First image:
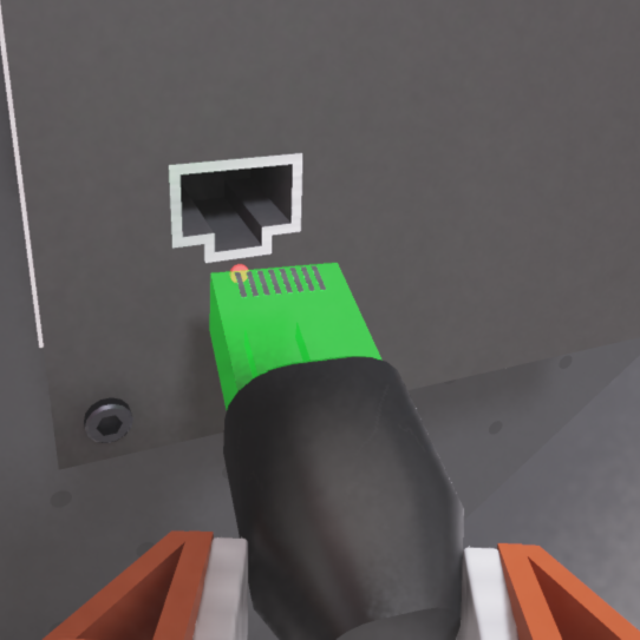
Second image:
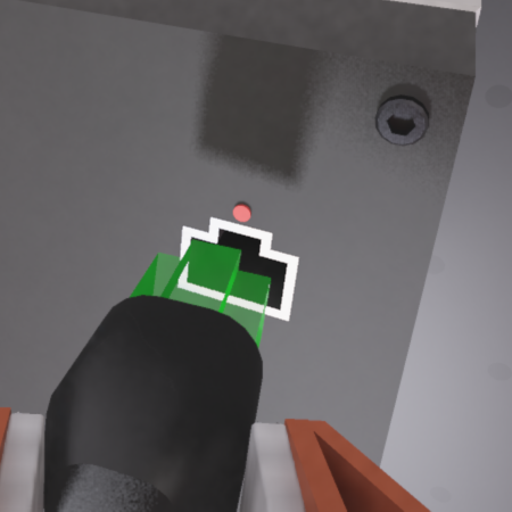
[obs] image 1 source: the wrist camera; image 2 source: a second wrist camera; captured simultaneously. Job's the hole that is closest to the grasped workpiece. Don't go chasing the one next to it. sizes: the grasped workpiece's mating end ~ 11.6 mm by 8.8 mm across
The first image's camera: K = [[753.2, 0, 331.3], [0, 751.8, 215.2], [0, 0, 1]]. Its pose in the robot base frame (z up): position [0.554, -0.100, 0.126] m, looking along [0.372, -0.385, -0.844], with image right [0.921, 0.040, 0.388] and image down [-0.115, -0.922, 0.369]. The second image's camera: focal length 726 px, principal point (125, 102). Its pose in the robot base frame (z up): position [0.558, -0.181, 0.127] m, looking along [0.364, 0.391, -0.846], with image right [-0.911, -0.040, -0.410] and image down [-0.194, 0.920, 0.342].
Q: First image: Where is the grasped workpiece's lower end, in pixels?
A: (272, 294)
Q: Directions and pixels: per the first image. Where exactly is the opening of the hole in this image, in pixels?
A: (238, 200)
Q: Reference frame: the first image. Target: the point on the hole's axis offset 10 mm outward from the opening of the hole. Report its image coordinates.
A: (269, 238)
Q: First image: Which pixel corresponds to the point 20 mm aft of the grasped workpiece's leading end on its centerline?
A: (330, 470)
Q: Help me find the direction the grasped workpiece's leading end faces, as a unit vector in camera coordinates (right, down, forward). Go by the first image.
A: [-0.27, -0.55, 0.79]
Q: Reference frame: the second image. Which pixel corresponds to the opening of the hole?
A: (235, 272)
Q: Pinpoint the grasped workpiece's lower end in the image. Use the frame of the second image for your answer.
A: (209, 293)
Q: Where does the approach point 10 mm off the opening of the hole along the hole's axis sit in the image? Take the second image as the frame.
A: (209, 323)
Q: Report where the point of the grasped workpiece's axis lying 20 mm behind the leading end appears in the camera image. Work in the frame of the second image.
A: (162, 405)
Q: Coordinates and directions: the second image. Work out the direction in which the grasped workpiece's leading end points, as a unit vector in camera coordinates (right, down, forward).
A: [0.29, -0.18, 0.94]
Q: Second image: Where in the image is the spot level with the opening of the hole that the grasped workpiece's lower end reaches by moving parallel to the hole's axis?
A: (240, 237)
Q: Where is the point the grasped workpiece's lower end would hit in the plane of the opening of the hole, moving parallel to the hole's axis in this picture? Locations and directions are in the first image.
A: (237, 244)
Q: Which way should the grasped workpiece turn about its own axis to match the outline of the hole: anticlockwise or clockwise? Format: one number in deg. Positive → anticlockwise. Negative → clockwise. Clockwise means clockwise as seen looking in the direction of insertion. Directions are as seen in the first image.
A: 0
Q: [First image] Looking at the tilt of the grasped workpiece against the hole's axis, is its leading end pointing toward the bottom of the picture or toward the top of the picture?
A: up
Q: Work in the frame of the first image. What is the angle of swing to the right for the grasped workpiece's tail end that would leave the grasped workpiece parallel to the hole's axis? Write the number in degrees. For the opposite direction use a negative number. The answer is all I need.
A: 7
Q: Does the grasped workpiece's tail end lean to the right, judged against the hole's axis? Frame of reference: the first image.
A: no
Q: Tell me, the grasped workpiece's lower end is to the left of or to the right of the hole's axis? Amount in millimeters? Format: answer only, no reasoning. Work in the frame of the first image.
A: 0.3 mm left
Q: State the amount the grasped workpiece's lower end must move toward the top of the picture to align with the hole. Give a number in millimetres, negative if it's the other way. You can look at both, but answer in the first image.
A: 5.0
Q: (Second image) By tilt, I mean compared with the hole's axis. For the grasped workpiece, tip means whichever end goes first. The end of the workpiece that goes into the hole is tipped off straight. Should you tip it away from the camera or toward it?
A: toward
